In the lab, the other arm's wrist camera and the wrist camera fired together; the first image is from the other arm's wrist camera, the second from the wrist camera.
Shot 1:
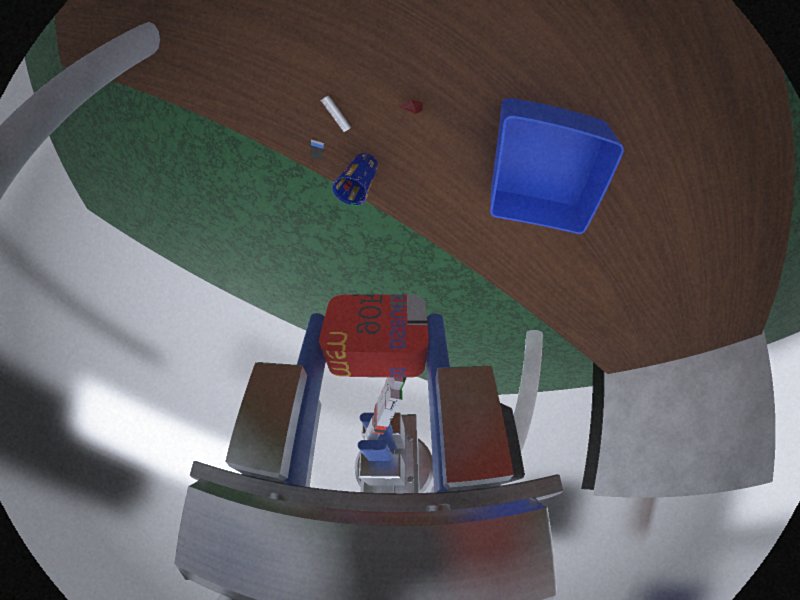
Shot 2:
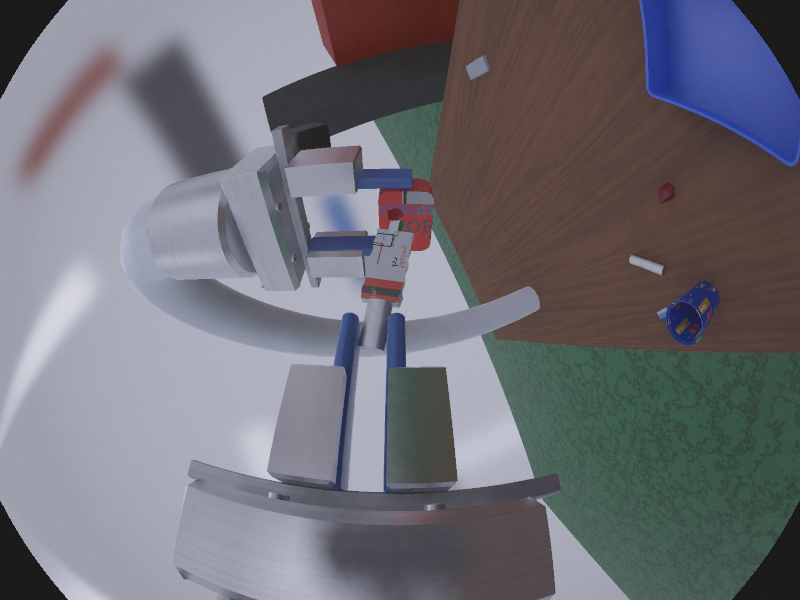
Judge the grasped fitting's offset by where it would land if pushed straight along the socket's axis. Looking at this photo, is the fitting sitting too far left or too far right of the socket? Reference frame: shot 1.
It's sitting too far right.
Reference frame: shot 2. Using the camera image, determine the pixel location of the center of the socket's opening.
(395,214)
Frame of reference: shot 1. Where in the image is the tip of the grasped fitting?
(399,376)
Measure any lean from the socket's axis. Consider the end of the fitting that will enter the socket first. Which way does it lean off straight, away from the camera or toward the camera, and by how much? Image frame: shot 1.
Away from the camera, 9°
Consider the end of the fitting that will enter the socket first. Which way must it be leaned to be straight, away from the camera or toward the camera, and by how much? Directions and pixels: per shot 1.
Toward the camera, 9°
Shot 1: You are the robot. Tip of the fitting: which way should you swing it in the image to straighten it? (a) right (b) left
b
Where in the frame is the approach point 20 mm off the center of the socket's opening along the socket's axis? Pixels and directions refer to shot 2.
(394,237)
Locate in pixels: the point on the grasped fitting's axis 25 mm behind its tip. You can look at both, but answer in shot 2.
(387,271)
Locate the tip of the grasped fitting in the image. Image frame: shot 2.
(397,224)
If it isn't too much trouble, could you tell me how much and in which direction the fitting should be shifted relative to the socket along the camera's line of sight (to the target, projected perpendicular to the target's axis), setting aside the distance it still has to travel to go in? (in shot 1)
1.0 mm toward the camera
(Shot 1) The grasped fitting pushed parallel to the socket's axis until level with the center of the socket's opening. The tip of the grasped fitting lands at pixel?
(399,356)
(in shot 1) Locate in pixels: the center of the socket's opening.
(390,359)
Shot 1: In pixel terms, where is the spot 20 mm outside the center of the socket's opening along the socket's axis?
(391,384)
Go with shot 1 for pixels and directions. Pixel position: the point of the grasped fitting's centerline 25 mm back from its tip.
(385,407)
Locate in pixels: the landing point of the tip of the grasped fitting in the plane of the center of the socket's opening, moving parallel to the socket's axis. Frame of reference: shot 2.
(397,208)
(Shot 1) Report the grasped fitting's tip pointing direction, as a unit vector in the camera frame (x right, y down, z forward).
[0.29, -0.80, -0.53]
